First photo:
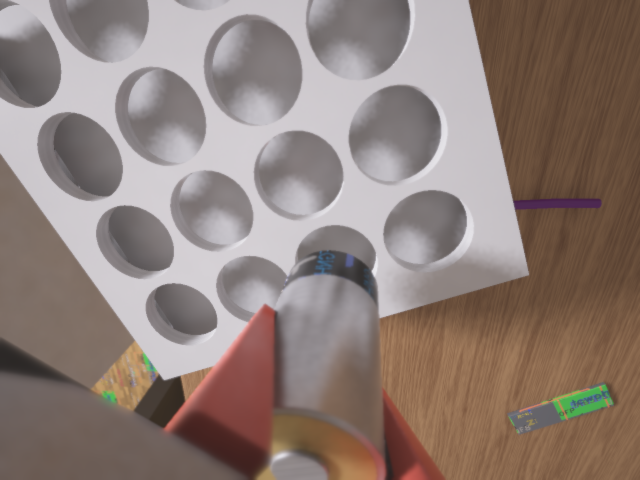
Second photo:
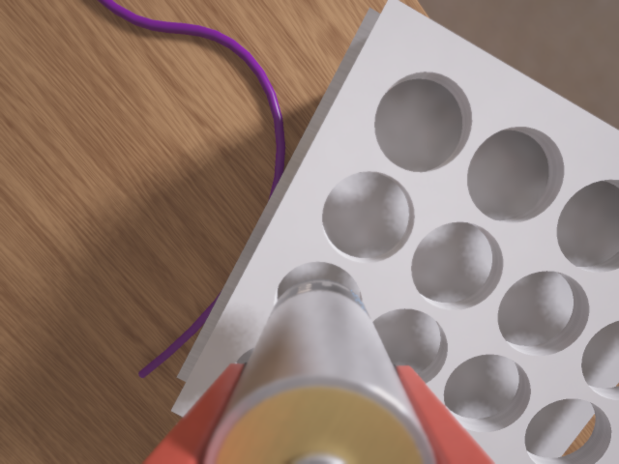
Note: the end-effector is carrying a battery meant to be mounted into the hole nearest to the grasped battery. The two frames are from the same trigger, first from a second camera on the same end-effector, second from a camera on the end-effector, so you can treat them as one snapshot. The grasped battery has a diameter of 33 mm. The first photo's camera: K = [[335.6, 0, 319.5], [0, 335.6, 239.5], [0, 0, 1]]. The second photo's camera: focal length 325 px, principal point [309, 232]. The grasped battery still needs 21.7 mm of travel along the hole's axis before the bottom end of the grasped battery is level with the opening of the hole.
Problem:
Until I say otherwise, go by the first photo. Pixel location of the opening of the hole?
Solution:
[335, 263]

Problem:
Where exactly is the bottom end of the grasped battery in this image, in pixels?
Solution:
[331, 290]

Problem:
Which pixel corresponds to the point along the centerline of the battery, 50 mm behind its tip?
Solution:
[309, 416]

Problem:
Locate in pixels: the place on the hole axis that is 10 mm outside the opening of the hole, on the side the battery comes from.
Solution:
[334, 275]

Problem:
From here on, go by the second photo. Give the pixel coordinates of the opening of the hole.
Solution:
[318, 304]

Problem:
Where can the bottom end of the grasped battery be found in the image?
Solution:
[319, 328]

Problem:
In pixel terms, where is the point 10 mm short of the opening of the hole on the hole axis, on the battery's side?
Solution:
[318, 314]

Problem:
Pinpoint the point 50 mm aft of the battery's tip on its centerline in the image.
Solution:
[319, 435]

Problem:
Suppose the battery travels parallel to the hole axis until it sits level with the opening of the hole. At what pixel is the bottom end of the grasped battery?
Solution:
[319, 303]

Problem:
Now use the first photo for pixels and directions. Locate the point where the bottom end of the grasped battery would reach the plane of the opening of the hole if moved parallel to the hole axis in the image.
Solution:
[334, 263]

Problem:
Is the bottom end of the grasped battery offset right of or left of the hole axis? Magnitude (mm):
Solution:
Left, 0.6 mm

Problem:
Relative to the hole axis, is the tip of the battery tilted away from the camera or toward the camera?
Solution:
Toward

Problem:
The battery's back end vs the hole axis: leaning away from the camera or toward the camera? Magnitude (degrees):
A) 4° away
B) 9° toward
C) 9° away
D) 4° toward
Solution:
A
